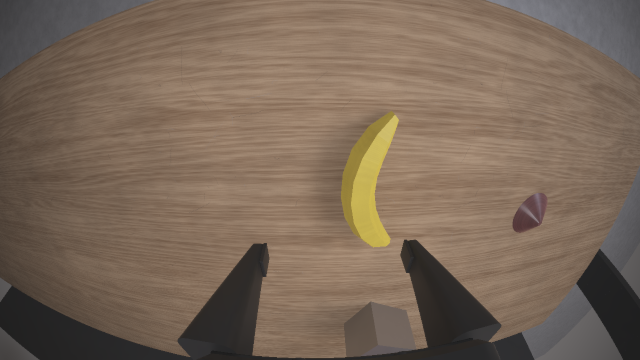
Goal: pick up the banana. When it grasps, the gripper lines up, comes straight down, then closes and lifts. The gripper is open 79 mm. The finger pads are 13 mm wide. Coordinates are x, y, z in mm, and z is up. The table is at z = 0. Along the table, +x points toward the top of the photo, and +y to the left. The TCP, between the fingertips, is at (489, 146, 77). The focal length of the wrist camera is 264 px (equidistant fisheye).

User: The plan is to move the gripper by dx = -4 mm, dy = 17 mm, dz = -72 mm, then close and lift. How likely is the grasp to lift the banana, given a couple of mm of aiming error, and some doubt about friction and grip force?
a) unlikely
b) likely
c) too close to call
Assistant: a
